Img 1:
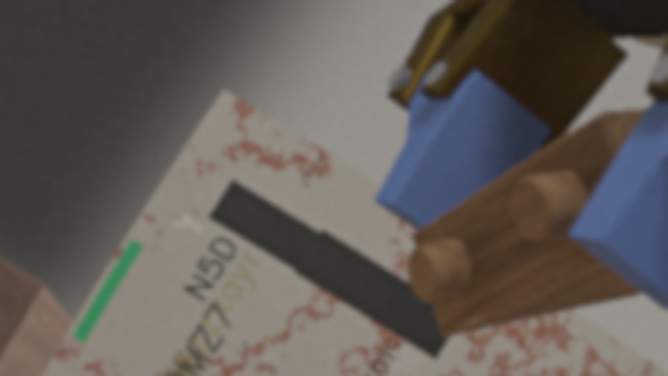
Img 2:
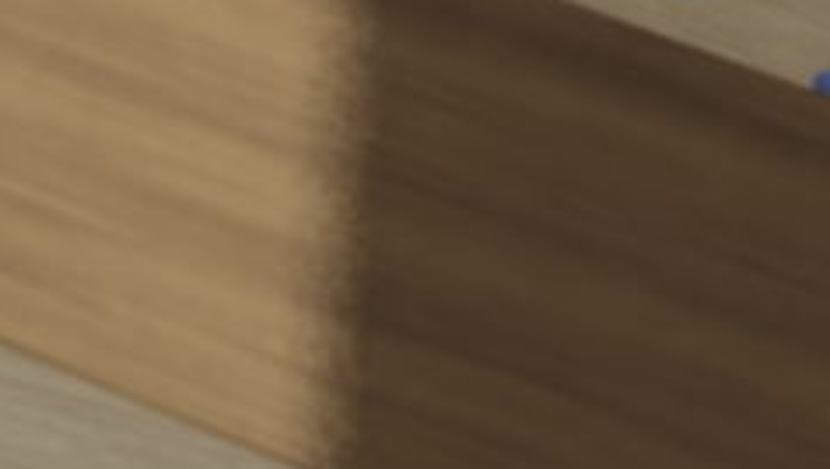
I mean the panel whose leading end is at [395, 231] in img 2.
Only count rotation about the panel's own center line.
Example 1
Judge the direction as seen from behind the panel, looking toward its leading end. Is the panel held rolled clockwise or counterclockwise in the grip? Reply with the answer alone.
clockwise

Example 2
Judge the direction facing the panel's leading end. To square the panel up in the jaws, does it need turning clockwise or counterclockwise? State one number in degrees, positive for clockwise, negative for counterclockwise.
23

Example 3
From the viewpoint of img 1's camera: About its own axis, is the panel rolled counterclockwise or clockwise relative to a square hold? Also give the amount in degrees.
counterclockwise, 23°
